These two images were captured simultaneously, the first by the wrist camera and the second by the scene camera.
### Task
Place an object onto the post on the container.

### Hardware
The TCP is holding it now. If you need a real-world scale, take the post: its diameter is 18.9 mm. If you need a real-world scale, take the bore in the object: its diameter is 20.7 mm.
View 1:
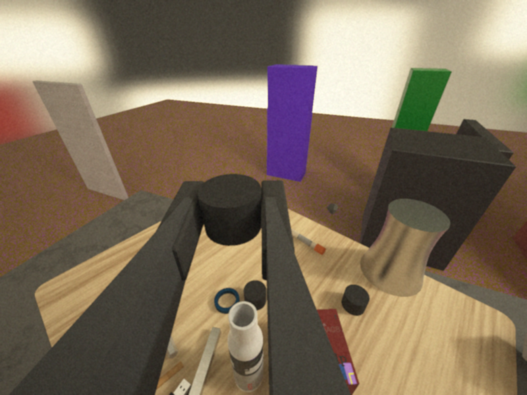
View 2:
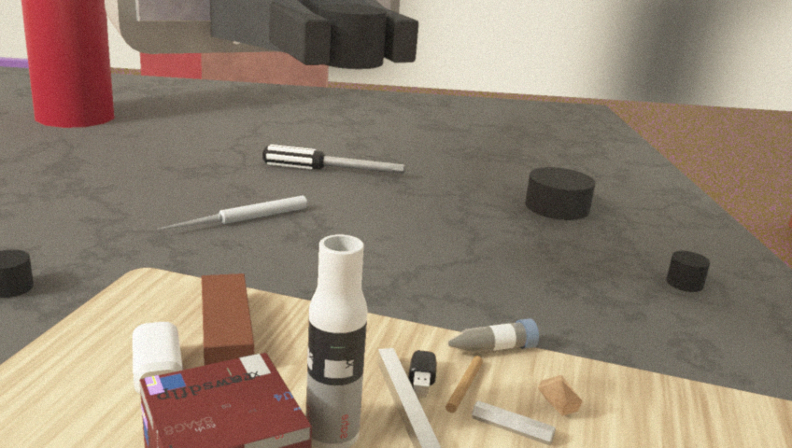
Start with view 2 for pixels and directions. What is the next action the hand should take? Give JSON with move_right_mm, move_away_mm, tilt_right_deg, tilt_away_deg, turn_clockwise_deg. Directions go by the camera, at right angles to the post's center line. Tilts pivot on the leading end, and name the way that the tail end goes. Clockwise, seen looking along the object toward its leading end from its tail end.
{"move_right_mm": 0.2, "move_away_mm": -0.5, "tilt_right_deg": 0, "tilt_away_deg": 0, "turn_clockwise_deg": 0}

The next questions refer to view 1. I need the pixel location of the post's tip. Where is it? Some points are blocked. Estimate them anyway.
(242, 314)

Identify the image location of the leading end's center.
(233, 225)

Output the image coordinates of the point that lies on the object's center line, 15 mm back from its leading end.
(230, 198)

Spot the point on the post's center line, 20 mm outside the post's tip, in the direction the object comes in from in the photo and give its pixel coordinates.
(240, 297)

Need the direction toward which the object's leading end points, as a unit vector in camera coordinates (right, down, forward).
[0.01, 0.82, 0.57]

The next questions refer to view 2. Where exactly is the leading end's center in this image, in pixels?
(350, 62)

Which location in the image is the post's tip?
(341, 243)

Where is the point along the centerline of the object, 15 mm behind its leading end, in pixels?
(352, 22)

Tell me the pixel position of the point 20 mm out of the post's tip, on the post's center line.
(343, 200)

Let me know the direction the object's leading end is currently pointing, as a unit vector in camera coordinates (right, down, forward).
[-0.07, 0.91, 0.40]

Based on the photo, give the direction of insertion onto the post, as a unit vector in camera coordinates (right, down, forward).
[-0.07, 0.91, 0.40]

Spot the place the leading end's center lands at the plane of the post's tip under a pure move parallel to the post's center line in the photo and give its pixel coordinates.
(341, 243)

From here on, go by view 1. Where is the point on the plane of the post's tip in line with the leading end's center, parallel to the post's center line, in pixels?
(242, 315)

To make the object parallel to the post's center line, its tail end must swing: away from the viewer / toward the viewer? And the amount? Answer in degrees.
0 degrees
